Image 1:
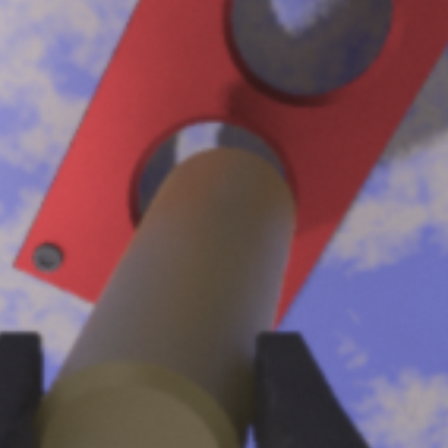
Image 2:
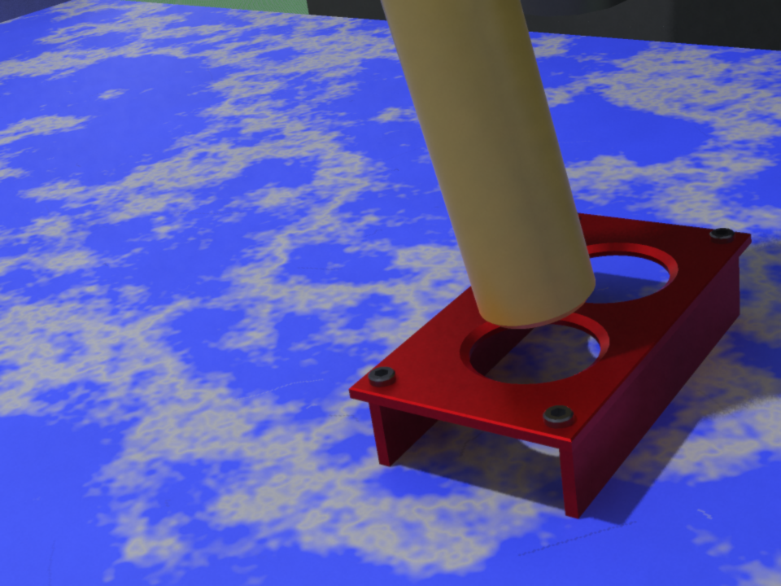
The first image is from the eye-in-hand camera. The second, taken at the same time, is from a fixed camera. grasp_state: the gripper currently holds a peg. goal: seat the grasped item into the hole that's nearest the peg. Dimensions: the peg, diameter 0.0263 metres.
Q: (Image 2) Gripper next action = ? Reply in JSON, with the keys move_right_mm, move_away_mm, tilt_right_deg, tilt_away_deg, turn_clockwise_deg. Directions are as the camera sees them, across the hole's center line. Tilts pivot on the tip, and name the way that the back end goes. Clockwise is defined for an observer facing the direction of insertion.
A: {"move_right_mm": -2.1, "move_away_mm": -0.5, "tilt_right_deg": 10, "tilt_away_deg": -1, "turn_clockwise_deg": 0}
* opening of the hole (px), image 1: (213, 200)
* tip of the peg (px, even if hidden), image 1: (226, 213)
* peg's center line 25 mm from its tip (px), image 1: (208, 260)
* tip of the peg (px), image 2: (539, 302)
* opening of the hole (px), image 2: (533, 344)
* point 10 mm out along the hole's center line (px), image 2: (529, 305)
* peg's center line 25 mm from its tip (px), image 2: (509, 201)
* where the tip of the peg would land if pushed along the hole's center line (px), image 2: (543, 342)
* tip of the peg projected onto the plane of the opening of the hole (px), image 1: (223, 196)
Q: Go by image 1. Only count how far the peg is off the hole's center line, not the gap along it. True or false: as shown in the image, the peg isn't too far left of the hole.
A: True
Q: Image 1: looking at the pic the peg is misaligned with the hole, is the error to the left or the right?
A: to the right
